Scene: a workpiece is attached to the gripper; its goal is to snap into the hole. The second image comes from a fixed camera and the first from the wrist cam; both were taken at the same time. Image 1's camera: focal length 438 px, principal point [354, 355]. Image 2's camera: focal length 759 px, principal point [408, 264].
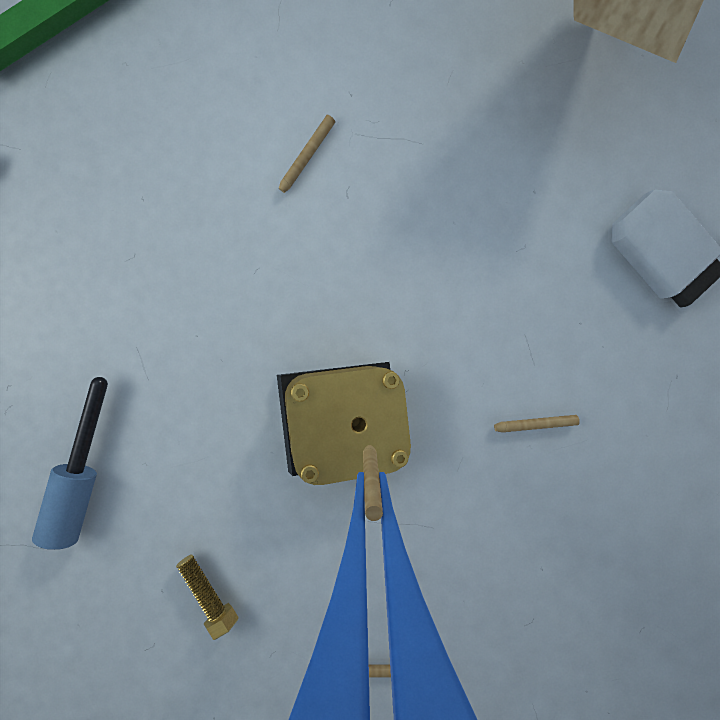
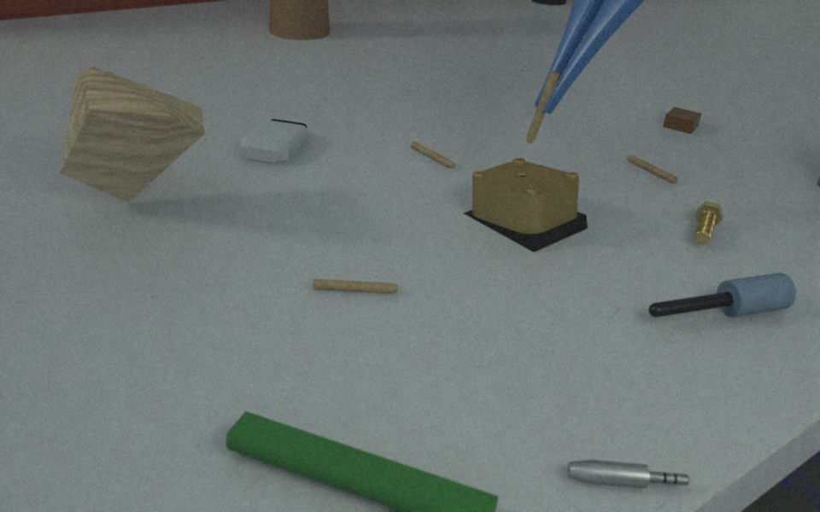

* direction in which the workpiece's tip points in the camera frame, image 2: [-0.28, 0.86, 0.42]
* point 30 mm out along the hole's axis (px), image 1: [377, 440]
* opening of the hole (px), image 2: [520, 175]
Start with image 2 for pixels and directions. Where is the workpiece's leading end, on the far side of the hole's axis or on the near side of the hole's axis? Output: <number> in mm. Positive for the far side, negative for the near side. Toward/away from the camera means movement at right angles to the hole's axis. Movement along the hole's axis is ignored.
4
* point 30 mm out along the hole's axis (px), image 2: [522, 119]
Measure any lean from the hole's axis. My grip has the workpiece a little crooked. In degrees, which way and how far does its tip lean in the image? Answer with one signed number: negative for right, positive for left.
18°
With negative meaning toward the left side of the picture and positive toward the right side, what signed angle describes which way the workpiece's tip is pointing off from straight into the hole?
-18°
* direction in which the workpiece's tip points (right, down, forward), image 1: [0.00, -0.26, 0.96]
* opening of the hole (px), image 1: [359, 425]
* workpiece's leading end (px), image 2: [529, 142]
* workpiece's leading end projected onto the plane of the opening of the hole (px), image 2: [528, 173]
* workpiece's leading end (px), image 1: [369, 449]
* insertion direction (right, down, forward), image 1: [-0.19, -0.01, 0.98]
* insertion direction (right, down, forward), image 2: [0.03, 0.90, 0.42]
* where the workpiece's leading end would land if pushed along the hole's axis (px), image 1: [359, 439]
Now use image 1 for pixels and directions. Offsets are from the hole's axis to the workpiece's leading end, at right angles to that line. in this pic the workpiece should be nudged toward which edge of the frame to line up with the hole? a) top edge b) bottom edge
a
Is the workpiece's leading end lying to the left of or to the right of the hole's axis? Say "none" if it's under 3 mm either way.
none
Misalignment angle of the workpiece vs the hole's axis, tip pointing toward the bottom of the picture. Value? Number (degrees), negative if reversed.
-14
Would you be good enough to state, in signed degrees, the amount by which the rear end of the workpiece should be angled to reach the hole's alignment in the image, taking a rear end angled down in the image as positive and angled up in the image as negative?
-14°
